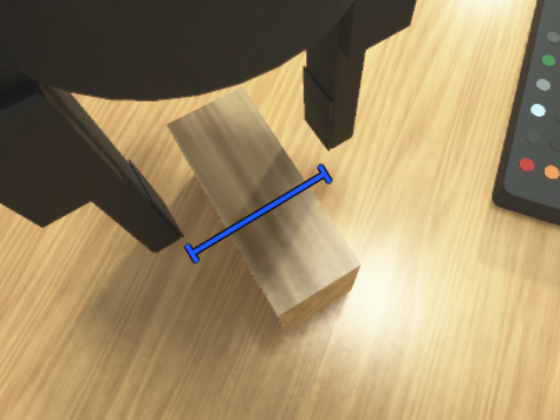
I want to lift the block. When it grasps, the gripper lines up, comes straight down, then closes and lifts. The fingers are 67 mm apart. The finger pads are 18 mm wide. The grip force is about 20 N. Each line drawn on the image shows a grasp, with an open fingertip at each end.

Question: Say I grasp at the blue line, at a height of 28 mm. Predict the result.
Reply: It's held firmly, and lifts cleanly.
